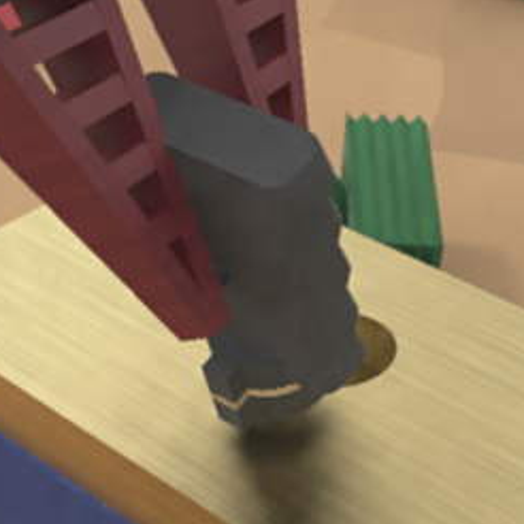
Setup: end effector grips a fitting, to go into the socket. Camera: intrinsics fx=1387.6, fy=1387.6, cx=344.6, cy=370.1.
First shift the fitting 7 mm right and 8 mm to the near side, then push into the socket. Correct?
Not yet. That move goes the wrong way. Tilt the fitting's rear end 6° right and 15° to the far side, pivoting on its tip. Turn it 6° clockwise, as seen from its rear end. Shift the fitting 7 mm right and 8 mm to the far side. Then slide it straight in.
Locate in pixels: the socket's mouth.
[334, 348]
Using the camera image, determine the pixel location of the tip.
[279, 371]
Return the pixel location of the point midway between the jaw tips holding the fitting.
[253, 291]
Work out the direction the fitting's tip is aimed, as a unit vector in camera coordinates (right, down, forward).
[0.12, 0.58, 0.80]
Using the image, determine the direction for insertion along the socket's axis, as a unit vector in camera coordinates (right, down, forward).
[0.03, 0.78, 0.62]
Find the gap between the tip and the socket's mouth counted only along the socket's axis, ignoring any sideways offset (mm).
3
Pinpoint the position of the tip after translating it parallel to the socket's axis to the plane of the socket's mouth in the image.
[281, 393]
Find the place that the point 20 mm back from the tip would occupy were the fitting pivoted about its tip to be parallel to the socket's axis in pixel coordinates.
[267, 224]
